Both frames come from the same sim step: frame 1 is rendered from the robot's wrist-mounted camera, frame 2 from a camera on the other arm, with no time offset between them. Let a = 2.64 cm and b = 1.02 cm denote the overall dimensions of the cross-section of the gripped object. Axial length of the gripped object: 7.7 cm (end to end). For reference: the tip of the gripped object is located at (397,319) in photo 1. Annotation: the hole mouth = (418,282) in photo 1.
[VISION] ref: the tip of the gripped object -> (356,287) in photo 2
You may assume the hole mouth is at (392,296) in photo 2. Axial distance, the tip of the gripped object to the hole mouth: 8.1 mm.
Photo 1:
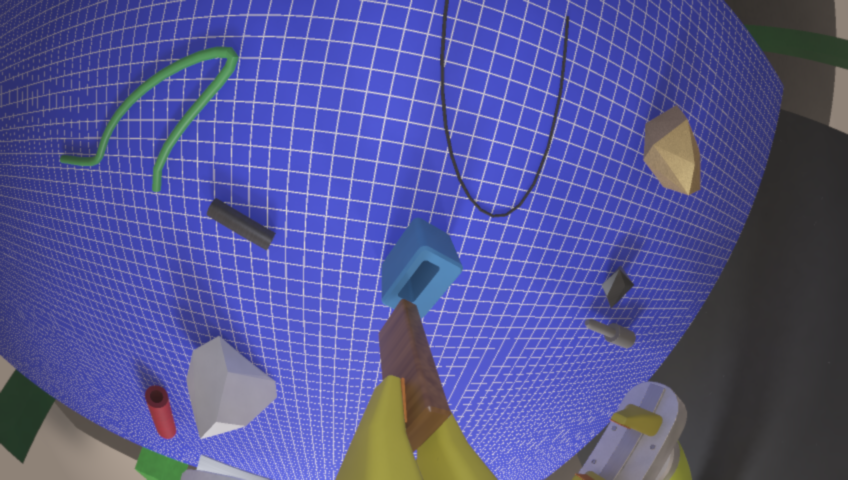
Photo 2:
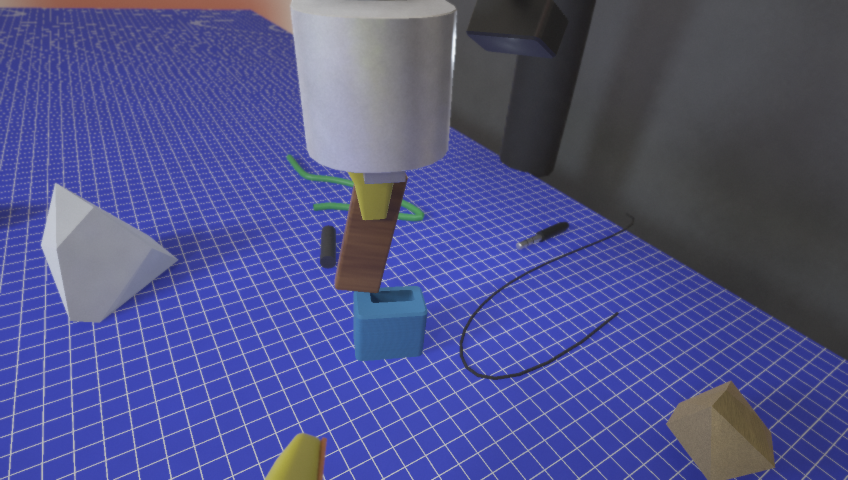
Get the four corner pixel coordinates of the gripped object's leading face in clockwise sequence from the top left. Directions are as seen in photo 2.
(336,282), (375,285), (376,293), (336,289)

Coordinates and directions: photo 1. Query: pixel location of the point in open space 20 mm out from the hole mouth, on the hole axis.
(422,306)

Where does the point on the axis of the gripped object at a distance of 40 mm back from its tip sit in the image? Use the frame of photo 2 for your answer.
(369,230)

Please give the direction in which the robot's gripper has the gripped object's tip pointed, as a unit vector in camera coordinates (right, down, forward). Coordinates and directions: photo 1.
[-0.17, -0.30, 0.94]

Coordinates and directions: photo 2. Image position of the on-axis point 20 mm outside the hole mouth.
(394,270)

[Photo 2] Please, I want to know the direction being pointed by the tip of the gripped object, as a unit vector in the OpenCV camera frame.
[-0.25, 0.85, 0.46]

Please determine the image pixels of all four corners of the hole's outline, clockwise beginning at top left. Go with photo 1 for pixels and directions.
(424,258), (441,267), (412,303), (396,295)

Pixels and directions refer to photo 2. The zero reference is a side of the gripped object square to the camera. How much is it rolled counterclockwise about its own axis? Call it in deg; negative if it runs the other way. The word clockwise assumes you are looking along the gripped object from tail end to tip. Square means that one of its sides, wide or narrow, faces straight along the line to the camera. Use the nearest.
+12

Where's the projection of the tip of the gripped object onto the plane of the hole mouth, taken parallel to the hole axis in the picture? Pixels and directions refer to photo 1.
(396,310)

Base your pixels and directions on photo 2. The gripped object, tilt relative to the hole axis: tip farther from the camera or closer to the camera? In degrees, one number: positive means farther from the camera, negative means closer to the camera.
-5

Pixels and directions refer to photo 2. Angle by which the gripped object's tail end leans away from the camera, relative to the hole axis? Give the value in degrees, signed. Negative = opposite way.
+5

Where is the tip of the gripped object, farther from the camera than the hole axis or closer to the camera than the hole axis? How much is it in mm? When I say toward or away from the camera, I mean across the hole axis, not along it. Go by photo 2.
closer, 3 mm

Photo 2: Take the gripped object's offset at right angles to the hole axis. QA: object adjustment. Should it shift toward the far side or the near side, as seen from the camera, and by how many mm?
Far side, 3 mm

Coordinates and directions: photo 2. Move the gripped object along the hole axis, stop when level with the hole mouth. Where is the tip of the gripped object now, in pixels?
(356,298)

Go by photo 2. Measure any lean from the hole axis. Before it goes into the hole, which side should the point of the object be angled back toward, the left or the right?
It should be angled back toward the right.

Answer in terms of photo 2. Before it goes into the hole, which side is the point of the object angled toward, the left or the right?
It's angled toward the left.

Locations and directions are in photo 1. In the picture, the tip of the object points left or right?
left
